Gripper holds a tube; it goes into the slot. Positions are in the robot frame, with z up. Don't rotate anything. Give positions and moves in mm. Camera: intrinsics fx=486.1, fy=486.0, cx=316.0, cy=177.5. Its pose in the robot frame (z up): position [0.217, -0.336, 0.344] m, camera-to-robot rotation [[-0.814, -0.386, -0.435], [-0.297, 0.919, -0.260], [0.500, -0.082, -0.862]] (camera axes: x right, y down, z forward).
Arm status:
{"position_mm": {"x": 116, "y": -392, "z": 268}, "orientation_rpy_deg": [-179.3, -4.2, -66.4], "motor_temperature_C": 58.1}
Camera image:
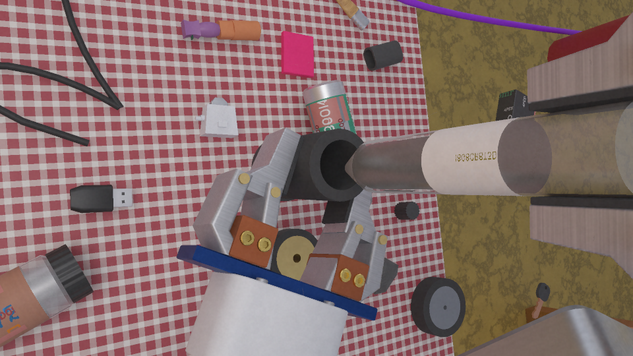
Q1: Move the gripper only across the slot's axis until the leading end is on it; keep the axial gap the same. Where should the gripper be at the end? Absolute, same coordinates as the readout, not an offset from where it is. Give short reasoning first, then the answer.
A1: Now at {"x": 116, "y": -392, "z": 268}
Move by {"x": 2, "y": -1, "z": 0}
x: 116 + 2 = 118
y: -392 - 1 = -393
z: 268 + 0 = 268
Answer: {"x": 118, "y": -393, "z": 268}

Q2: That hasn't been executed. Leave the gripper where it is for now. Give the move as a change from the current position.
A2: {"x": 0, "y": 0, "z": 0}
